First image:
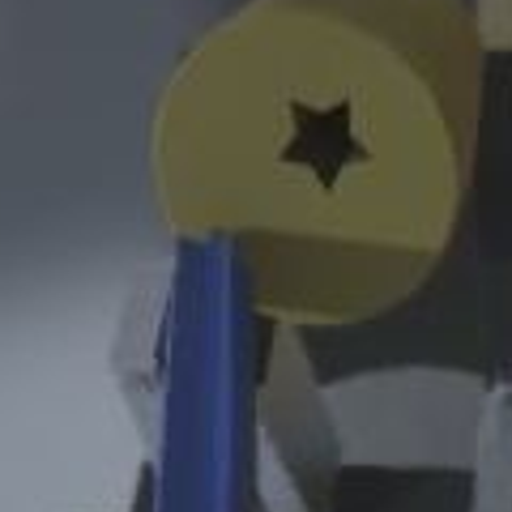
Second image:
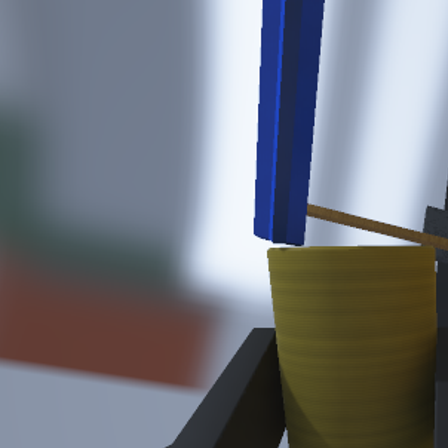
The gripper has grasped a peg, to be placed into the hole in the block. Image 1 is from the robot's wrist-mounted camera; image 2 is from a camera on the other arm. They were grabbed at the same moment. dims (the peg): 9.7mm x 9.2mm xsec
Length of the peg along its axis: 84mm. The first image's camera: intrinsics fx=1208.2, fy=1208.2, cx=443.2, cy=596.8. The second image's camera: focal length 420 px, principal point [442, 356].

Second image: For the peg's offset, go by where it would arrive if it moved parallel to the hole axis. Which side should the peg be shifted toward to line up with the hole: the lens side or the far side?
the far side
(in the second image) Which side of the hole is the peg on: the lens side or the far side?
the lens side
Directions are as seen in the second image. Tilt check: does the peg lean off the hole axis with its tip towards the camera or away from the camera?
away
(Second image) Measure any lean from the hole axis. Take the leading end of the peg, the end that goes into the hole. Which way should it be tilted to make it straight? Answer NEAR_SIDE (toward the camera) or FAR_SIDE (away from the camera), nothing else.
NEAR_SIDE
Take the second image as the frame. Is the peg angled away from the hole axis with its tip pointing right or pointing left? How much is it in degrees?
left, 10 degrees
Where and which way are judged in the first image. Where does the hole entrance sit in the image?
[324, 142]
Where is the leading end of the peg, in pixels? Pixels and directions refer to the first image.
[210, 263]
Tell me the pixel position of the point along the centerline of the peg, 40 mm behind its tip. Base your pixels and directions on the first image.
[204, 465]
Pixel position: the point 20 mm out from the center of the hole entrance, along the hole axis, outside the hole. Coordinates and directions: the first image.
[287, 197]
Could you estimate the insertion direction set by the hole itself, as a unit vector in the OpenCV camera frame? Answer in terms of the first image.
[0.10, -0.58, 0.81]
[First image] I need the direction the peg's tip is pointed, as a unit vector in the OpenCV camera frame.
[-0.12, -0.68, 0.72]
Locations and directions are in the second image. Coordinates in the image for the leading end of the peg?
[281, 241]
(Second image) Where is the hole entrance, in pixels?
[368, 247]
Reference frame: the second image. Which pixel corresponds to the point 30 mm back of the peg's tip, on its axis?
[293, 63]
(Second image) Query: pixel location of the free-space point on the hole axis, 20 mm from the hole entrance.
[362, 151]
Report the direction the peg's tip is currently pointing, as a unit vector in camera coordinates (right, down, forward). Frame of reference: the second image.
[-0.21, 0.91, 0.37]
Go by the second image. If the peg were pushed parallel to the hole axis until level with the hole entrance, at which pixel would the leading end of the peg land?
[282, 247]
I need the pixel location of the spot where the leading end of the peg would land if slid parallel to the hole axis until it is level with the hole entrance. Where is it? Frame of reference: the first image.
[213, 260]
